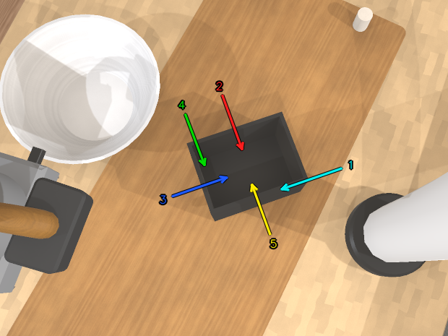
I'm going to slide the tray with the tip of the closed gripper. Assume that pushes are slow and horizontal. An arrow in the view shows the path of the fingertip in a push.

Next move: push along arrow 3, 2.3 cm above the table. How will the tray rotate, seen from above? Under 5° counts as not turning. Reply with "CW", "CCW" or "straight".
straight
